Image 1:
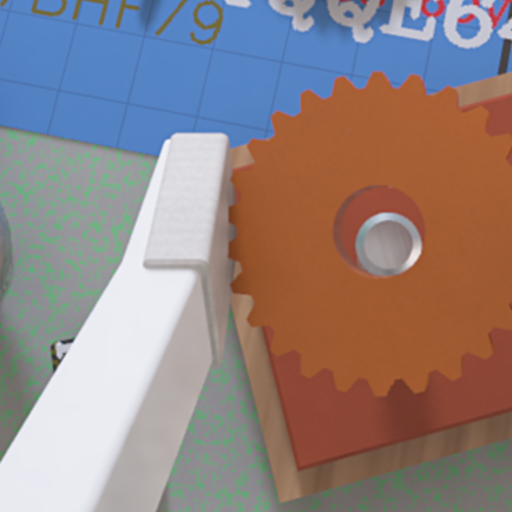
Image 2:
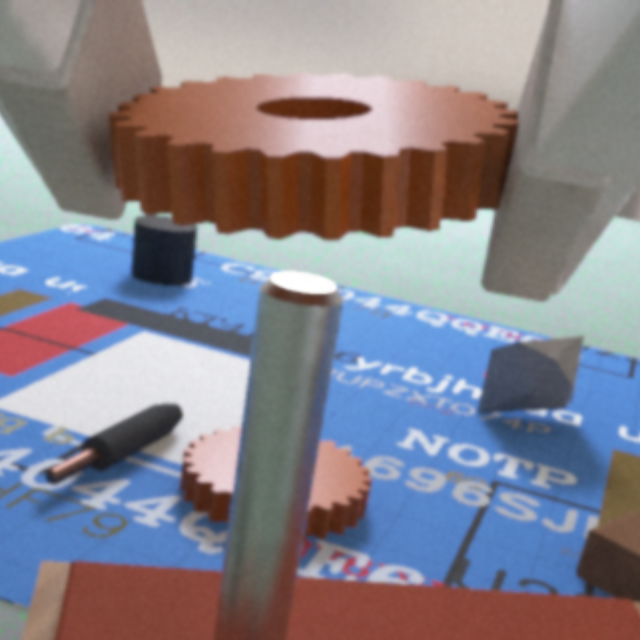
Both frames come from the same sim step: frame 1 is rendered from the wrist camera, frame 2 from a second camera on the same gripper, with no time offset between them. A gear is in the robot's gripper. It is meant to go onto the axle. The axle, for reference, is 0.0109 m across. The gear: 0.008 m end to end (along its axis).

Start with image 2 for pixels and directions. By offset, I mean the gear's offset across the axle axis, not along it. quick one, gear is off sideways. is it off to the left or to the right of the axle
to the left
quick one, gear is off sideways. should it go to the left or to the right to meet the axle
to the right
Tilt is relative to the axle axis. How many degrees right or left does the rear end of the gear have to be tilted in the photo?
8° right.
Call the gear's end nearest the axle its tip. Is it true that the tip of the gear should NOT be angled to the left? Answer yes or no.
no
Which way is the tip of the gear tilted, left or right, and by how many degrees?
Right, 8 degrees
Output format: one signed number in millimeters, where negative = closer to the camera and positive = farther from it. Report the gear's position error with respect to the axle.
1
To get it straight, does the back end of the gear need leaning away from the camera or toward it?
Away from the camera
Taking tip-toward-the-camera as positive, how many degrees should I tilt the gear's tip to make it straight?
6 degrees
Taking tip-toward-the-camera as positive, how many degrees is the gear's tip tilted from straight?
-6 degrees
